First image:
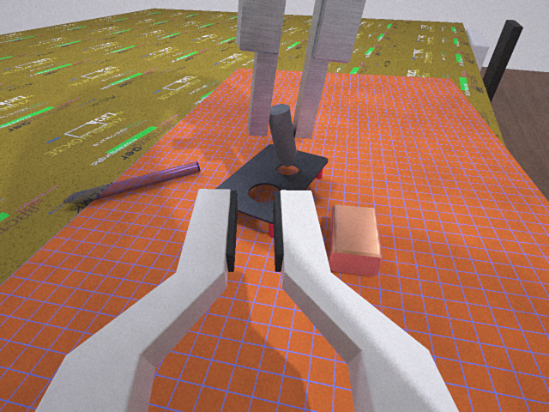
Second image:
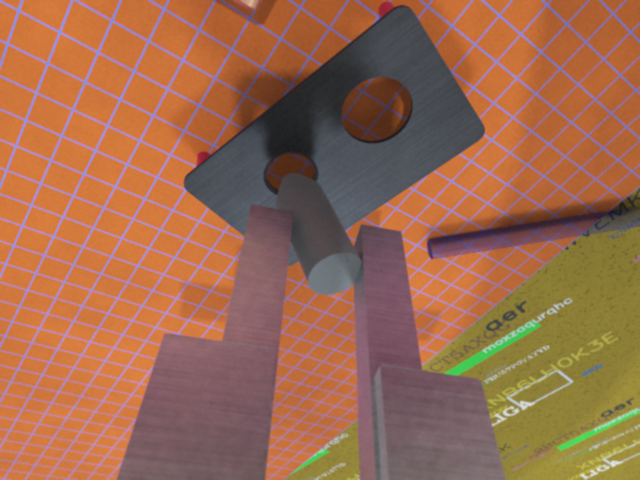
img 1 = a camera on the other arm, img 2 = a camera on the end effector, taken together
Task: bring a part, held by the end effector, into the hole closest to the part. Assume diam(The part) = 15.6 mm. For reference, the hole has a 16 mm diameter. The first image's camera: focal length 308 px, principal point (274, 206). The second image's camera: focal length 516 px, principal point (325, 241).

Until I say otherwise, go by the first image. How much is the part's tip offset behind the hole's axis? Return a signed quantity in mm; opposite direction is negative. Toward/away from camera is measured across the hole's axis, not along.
0.1
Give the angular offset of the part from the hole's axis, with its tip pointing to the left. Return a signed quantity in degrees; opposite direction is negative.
-10
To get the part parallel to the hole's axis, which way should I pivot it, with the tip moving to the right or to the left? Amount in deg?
left, 10 degrees
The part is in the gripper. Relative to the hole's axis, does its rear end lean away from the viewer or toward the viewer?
toward
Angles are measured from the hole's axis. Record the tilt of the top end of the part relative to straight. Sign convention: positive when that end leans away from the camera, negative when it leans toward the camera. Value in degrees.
-3°
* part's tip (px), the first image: (288, 164)
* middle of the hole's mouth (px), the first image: (287, 168)
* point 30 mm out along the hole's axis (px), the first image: (288, 131)
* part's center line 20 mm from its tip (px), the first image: (283, 140)
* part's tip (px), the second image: (291, 182)
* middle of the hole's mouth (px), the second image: (291, 175)
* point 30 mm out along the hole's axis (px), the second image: (300, 234)
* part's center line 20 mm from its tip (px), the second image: (309, 220)
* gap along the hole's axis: 3.7 mm
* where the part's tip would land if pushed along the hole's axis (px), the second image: (290, 175)
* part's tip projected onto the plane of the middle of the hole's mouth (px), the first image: (288, 168)
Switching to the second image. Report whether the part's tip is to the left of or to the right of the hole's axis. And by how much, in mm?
left, 0.1 mm
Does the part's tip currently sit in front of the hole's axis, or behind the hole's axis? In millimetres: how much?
0.0 mm
